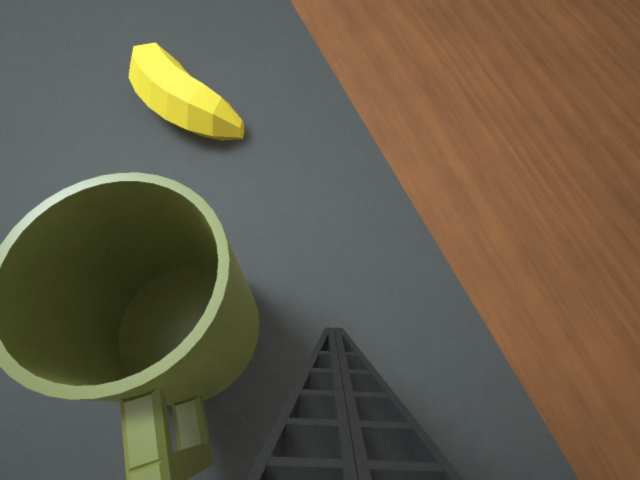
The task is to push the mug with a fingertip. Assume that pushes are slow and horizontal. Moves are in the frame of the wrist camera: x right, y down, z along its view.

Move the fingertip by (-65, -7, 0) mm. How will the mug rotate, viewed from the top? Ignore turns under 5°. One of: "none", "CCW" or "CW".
none
